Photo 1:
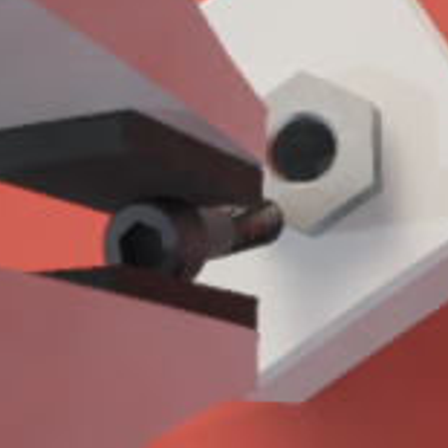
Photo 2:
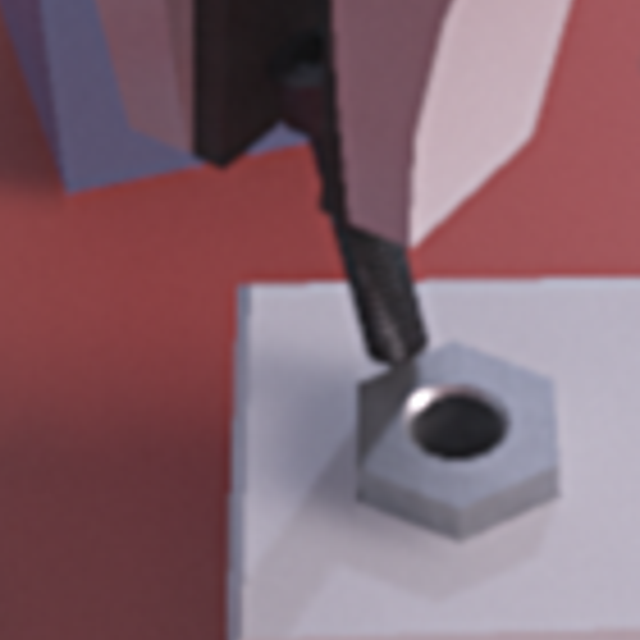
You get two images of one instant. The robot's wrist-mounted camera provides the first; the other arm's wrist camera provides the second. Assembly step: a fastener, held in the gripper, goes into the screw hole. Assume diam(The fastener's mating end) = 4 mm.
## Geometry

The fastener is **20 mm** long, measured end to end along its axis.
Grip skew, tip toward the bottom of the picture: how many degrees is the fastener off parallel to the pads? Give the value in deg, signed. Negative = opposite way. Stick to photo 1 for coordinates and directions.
-14
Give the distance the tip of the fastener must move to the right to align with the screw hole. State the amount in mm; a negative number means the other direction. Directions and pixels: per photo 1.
3
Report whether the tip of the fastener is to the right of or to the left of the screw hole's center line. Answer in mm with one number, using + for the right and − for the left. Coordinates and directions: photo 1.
-3
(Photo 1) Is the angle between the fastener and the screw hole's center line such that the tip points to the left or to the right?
Right
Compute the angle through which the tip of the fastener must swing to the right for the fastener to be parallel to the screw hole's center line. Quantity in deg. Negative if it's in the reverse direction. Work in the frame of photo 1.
-2
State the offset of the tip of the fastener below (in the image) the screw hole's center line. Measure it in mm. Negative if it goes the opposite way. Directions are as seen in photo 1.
6
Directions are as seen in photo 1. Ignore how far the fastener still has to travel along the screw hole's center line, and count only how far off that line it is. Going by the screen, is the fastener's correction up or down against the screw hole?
The correction is up on the screen.
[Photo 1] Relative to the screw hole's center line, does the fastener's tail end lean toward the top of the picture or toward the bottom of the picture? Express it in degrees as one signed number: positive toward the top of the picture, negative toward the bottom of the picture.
-14
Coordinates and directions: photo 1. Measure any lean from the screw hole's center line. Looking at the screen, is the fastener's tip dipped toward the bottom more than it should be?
No
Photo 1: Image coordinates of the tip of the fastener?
(262, 221)
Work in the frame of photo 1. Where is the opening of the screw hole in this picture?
(301, 149)
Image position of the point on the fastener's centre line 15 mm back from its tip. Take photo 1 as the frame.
(179, 239)
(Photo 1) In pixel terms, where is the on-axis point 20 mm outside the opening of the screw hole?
(203, 75)
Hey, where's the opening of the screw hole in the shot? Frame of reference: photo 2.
(456, 422)
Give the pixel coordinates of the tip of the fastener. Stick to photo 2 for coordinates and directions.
(398, 348)
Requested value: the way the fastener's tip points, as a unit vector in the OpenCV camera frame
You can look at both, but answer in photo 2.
[0.19, 0.75, 0.63]
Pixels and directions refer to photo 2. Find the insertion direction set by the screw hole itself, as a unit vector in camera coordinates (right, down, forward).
[-0.01, 0.65, 0.76]
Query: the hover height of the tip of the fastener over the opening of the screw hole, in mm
1
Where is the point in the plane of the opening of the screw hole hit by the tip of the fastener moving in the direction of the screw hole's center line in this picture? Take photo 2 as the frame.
(398, 355)
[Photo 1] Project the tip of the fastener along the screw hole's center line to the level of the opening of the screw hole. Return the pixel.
(265, 222)
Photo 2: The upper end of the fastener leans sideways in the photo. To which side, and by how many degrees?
Left, 11°
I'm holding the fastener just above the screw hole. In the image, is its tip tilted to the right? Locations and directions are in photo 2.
Yes
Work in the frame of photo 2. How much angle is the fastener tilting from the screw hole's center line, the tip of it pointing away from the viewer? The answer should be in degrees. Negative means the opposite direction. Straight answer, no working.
-9
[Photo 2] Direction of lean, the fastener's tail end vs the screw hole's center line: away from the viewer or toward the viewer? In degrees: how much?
9° away
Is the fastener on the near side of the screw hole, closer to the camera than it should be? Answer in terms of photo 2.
No
